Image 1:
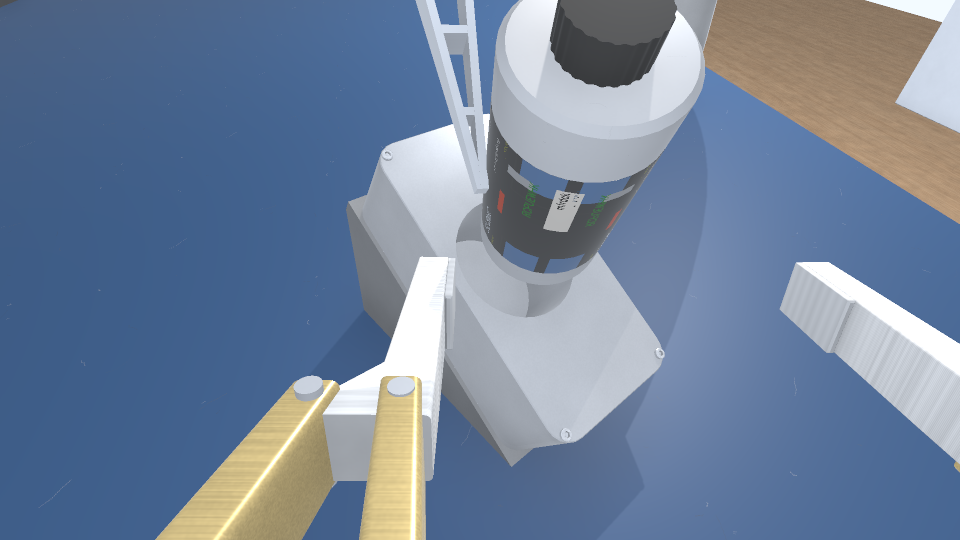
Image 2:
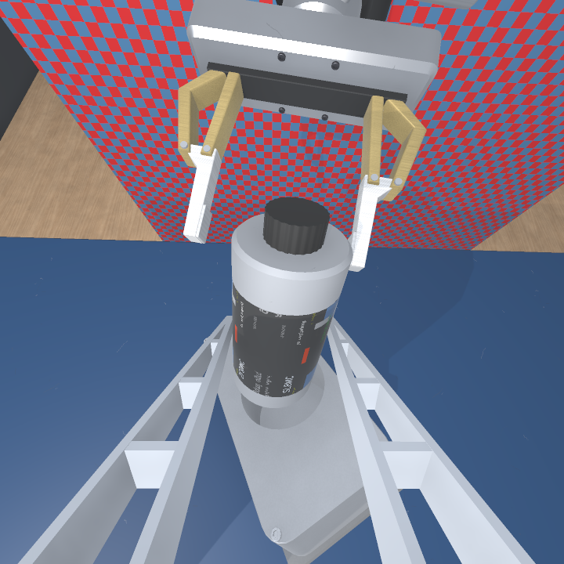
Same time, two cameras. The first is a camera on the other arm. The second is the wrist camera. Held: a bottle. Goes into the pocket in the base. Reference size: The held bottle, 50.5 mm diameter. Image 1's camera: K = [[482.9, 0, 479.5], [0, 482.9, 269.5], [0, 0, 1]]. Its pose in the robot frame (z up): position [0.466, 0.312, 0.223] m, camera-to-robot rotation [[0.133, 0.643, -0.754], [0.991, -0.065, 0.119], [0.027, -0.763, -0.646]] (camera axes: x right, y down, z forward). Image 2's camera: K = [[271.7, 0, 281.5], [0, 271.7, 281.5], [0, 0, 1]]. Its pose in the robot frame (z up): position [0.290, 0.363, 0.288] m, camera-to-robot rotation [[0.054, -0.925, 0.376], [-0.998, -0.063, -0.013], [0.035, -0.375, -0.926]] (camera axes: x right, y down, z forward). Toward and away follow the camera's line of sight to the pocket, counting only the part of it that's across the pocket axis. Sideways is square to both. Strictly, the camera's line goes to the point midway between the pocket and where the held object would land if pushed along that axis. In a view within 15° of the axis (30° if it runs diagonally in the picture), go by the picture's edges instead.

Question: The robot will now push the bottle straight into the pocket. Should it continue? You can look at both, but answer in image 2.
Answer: Not yet. Tilt the bottle's rear end 18° left and 8° farther from the camera, pivoting on its leading end. Then slide it straight in.

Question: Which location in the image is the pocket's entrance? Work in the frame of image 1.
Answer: [517, 255]

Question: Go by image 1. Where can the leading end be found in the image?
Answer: [539, 231]

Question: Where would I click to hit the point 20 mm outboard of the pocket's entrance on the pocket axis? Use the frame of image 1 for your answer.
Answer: [537, 236]

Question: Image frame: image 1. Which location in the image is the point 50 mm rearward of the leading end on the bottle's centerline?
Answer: [562, 164]

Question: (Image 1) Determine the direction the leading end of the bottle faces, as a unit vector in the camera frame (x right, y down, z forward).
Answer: [-0.04, 0.37, 0.93]

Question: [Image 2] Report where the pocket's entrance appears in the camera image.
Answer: [281, 384]

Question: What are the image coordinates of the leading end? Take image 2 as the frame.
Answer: [272, 370]

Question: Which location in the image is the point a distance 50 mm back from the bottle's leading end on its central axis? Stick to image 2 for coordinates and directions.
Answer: [281, 318]

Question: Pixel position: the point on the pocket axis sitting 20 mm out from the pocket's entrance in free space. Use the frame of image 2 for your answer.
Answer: [274, 368]

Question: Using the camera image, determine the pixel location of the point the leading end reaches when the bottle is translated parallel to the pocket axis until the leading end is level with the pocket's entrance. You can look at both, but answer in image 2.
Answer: [280, 387]

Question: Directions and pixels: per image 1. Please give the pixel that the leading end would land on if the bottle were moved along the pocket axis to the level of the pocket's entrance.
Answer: [517, 251]

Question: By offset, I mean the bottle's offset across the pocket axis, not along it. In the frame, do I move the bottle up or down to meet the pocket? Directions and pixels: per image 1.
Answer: down

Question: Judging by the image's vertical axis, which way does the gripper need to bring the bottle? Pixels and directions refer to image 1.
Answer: Down
